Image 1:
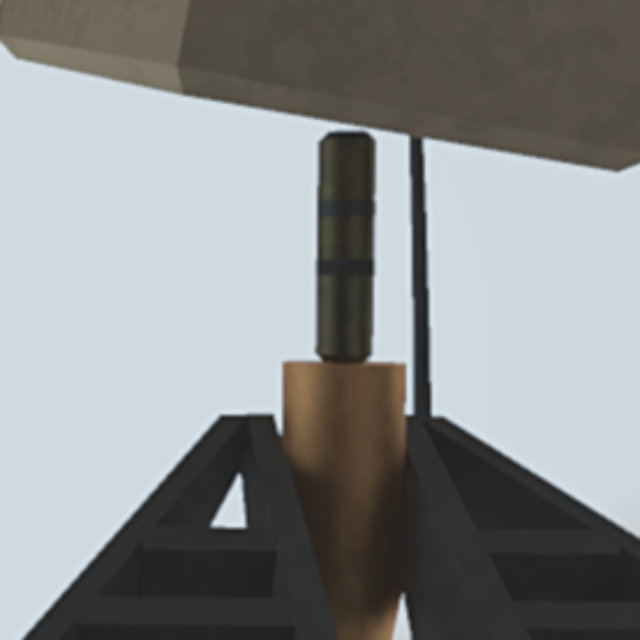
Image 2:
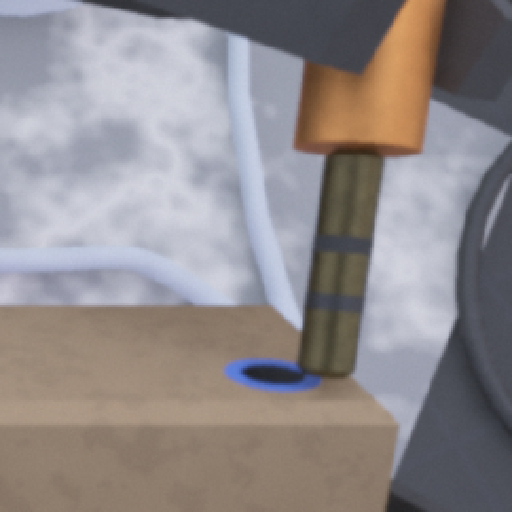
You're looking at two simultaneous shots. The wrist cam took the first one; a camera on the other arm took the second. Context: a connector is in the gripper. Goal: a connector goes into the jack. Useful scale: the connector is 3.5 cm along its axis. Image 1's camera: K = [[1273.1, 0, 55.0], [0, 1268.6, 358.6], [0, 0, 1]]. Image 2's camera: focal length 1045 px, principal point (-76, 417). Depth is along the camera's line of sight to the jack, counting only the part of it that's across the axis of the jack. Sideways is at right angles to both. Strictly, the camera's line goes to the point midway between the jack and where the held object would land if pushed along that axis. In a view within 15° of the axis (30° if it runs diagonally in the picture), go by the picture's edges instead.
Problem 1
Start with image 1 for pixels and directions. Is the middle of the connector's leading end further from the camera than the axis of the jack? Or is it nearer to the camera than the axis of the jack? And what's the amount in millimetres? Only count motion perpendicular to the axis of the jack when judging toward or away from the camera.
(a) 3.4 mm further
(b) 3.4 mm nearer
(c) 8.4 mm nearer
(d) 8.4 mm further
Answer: a
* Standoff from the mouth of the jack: 0.8 mm
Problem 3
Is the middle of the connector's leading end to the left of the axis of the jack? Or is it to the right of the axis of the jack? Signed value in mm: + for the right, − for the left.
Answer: 0.5
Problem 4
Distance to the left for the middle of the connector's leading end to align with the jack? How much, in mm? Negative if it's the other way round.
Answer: 0.5
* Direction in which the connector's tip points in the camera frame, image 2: [-0.09, 0.99, 0.14]
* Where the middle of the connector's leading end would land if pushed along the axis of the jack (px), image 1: (350, 119)
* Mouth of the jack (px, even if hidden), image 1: (341, 118)
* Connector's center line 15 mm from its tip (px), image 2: (358, 133)
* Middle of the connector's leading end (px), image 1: (347, 132)
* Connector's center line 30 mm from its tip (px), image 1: (339, 621)
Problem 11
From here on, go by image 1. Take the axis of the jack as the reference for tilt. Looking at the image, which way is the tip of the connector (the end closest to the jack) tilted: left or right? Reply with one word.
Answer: left
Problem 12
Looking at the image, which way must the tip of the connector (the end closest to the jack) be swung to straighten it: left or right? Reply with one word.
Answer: right
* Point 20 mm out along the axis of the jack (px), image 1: (266, 442)
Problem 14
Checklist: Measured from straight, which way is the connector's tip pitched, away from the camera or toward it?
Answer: The tip is pitched 9.0° away from the camera.
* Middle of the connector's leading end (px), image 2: (323, 377)
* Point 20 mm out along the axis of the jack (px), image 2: (315, 53)
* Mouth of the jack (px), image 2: (272, 374)
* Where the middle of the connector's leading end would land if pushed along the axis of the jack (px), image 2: (322, 388)
